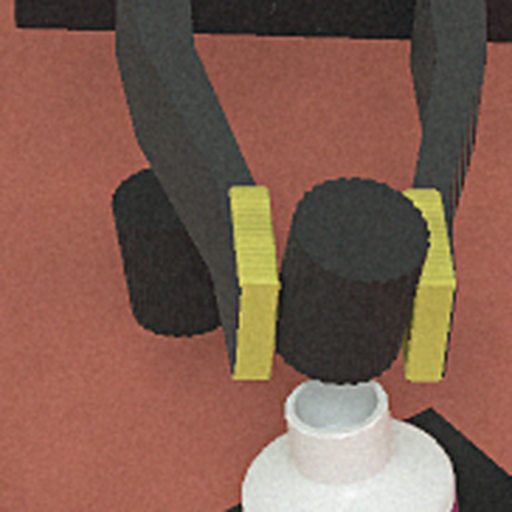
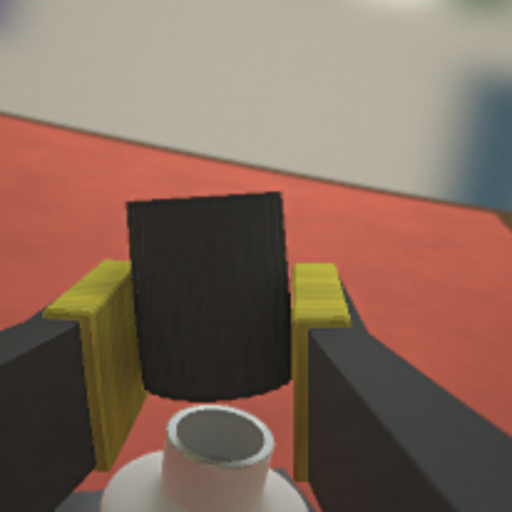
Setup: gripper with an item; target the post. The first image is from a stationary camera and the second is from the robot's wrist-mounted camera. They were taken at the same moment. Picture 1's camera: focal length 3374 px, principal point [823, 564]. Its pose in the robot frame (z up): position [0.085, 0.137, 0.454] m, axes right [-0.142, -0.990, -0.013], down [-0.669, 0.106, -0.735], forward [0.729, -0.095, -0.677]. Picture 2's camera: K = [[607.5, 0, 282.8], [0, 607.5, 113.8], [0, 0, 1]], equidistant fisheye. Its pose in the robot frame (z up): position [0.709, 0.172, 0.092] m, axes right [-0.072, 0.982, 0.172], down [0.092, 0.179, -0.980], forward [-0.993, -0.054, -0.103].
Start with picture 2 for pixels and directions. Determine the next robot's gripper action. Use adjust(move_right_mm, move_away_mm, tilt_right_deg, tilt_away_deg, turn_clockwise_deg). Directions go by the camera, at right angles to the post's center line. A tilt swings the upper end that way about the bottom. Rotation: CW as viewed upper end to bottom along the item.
adjust(1.8, 3.6, 14, -14, 0)
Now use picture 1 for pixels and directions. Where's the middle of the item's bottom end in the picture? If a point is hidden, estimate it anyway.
[334, 332]
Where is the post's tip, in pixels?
[335, 403]
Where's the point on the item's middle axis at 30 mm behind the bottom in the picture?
[360, 234]
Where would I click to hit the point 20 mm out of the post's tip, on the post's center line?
[324, 325]
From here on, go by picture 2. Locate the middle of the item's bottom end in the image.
[219, 377]
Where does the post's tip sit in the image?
[220, 433]
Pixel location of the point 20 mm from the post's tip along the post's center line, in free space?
[235, 344]
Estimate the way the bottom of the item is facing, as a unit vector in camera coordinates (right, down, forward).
[0.08, 0.99, -0.13]
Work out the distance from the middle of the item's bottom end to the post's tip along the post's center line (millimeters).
14.9 mm
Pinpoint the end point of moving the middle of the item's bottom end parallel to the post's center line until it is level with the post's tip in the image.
[208, 443]
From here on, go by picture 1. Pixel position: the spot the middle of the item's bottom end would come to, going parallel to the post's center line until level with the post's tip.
[342, 390]
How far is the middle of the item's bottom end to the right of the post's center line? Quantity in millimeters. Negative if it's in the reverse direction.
1.7
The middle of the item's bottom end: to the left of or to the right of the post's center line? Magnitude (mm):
Right, 1.7 mm
